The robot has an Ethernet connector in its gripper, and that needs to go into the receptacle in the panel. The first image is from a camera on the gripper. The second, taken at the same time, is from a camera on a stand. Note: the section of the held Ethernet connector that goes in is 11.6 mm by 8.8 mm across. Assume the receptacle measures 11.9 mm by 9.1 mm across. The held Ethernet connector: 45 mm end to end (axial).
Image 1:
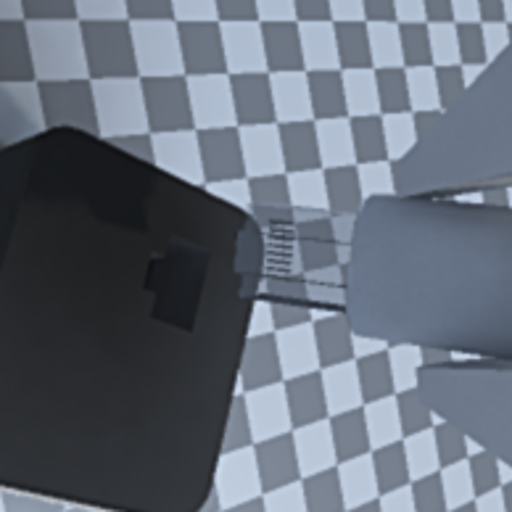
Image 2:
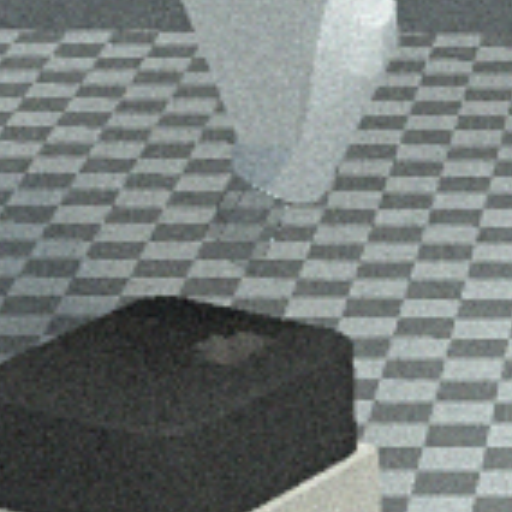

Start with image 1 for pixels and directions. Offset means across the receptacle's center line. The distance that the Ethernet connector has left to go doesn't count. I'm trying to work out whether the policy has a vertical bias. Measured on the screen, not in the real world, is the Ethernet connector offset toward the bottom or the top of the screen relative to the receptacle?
Top
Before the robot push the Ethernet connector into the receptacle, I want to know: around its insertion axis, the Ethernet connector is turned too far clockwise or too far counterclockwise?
Too far counterclockwise
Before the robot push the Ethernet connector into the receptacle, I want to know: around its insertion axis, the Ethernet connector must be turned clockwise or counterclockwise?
Clockwise
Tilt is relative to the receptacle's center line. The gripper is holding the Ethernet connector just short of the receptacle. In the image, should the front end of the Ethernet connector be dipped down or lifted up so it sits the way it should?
down
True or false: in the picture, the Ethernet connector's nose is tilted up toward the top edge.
True
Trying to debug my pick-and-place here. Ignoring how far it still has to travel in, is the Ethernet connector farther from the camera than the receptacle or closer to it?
Farther
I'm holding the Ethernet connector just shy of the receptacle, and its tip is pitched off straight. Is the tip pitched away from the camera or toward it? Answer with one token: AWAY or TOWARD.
TOWARD
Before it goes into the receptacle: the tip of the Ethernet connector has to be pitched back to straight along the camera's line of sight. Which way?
Away from the lens
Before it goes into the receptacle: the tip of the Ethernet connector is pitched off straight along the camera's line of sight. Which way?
Toward the lens
